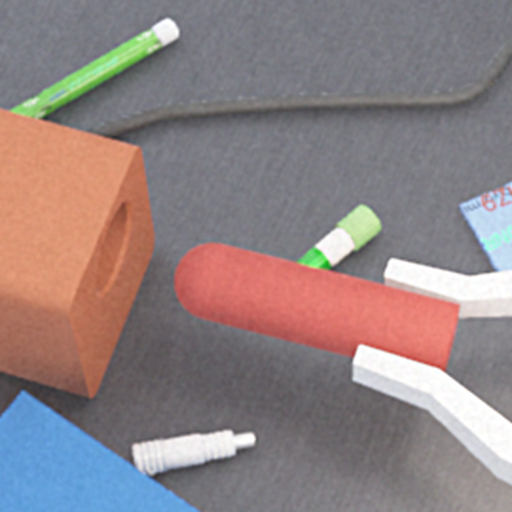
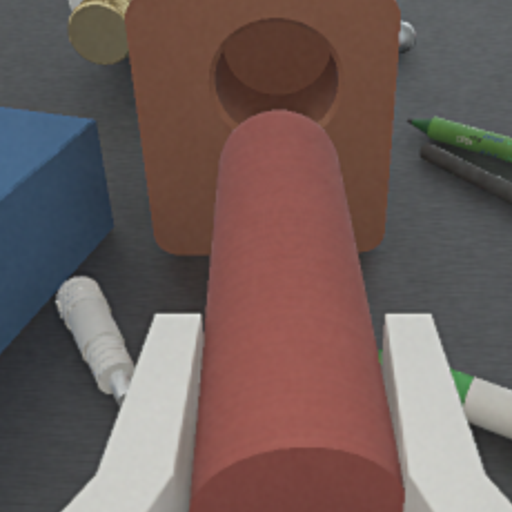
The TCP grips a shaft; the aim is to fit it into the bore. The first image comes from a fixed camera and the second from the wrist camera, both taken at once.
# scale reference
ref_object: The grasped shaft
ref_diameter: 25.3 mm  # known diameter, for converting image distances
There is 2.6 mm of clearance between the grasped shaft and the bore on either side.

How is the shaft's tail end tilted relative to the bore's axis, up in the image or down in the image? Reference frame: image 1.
Up

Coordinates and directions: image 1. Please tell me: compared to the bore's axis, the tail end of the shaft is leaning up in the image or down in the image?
Up

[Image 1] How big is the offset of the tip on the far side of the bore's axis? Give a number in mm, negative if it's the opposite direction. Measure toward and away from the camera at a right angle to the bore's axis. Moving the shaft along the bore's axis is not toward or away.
4.6

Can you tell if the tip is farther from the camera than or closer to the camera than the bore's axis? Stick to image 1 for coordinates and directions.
Farther

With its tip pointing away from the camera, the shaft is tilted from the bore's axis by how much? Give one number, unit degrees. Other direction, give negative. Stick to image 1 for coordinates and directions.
-1
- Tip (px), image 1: (176, 272)
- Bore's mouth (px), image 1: (114, 248)
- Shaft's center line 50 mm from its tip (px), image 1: (323, 309)
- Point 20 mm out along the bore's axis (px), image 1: (171, 265)
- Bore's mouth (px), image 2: (276, 84)
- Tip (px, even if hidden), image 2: (277, 143)
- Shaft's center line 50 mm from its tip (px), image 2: (285, 284)
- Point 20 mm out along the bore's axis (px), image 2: (276, 120)
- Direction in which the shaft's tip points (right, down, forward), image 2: [-0.06, -0.54, 0.84]
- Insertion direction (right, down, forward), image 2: [-0.02, -0.54, 0.84]
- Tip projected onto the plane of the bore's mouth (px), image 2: (278, 102)
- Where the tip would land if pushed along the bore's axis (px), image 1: (115, 254)
